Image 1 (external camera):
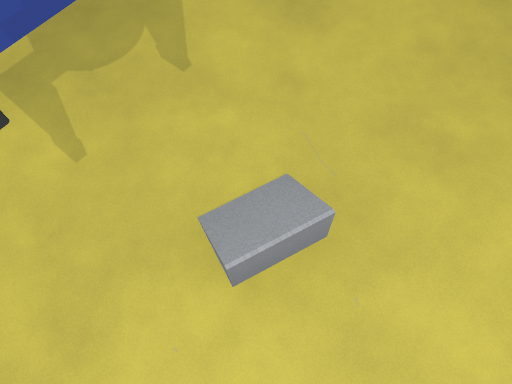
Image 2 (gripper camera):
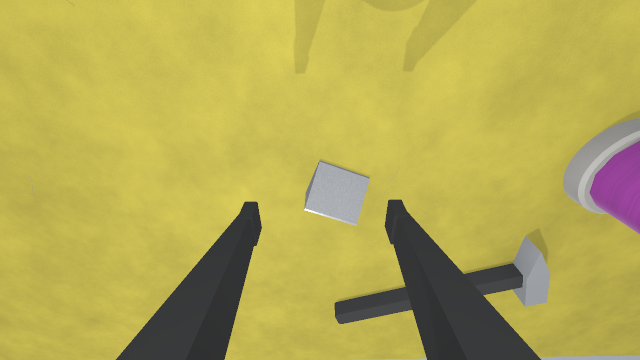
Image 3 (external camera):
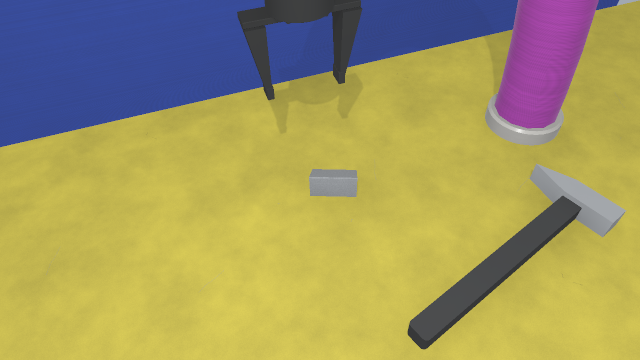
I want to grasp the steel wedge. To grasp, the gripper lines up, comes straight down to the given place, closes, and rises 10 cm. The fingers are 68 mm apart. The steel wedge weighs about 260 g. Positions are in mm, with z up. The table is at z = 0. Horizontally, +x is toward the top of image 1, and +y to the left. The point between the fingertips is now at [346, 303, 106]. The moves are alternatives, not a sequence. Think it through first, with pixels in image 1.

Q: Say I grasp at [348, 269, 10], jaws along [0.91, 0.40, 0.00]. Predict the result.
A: Open fingertips: [213, 130] and [266, 239]
Their height above the table: 10 mm
Way in: a finger hits the steel wedge at [290, 230].
Answer: A finger hits the steel wedge on the way in.

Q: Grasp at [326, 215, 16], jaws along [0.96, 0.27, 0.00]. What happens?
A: Open fingertips: [328, 154] and [385, 286]
Their height above the table: 16 mm
Way in: clear.
Between the pads: nothing. They close 4 mm to the side of it.
Answer: The fingers miss it, and close on air.
